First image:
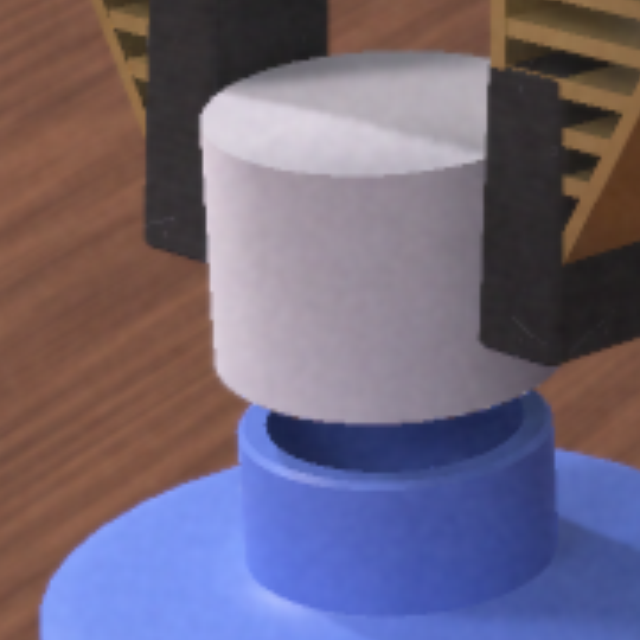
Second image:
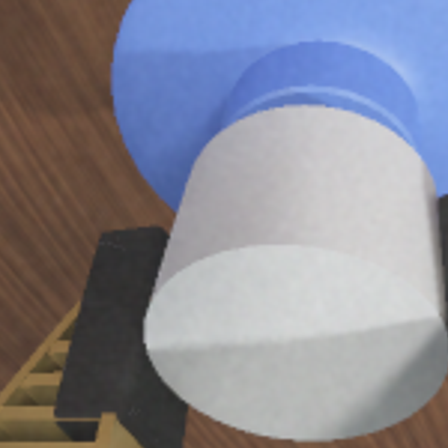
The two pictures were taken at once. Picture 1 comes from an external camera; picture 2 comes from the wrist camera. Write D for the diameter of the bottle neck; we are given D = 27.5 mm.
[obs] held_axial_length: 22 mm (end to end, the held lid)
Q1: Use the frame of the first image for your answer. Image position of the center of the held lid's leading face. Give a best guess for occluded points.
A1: (392, 353)
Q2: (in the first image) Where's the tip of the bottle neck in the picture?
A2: (395, 418)
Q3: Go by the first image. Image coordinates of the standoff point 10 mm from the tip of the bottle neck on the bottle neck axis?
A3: (389, 311)
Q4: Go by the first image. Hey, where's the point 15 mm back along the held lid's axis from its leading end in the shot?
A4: (383, 191)
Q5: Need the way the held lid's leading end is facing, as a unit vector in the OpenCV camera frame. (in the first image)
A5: [0.04, 0.96, 0.27]
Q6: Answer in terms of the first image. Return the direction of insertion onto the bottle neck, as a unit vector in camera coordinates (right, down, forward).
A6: [0.04, 0.96, 0.27]
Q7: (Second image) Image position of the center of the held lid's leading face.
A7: (311, 212)
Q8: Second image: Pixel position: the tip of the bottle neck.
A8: (315, 181)
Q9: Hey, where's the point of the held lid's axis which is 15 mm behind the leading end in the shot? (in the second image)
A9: (301, 304)
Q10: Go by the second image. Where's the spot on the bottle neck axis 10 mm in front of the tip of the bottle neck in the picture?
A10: (309, 234)
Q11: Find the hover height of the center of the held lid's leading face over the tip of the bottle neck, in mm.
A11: 6.0
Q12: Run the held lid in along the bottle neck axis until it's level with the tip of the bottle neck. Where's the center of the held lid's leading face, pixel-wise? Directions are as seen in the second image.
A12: (315, 181)
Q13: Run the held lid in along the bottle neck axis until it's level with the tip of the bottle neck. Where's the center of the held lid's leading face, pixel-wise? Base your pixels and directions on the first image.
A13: (395, 418)
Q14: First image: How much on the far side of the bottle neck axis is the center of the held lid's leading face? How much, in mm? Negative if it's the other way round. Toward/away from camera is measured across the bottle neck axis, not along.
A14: 0.0
